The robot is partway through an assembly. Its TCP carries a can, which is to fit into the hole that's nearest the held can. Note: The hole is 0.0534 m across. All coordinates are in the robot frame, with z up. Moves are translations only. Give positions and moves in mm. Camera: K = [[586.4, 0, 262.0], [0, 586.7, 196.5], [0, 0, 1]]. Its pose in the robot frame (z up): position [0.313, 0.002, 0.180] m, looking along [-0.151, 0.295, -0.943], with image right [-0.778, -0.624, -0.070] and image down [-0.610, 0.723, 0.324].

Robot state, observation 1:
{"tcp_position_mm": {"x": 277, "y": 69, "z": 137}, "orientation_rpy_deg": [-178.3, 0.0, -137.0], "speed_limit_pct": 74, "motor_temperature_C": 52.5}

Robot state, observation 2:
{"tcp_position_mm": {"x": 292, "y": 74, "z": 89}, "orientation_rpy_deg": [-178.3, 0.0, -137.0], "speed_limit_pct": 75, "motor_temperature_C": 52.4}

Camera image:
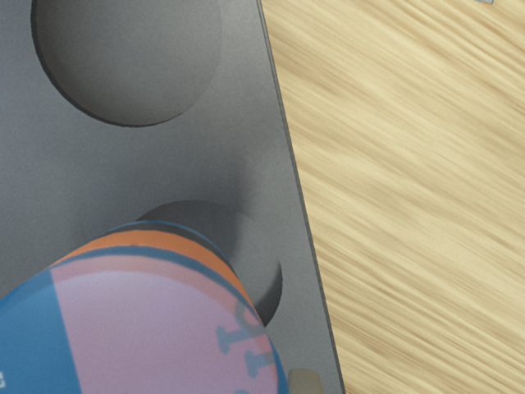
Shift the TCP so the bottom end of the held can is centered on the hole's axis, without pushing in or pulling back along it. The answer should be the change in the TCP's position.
{"x": -7, "y": -6, "z": 0}
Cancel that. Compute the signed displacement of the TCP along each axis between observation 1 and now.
{"x": 15, "y": 5, "z": -48}
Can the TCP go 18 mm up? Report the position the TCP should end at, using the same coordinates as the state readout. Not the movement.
{"x": 292, "y": 74, "z": 107}
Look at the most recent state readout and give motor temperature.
52.4 C
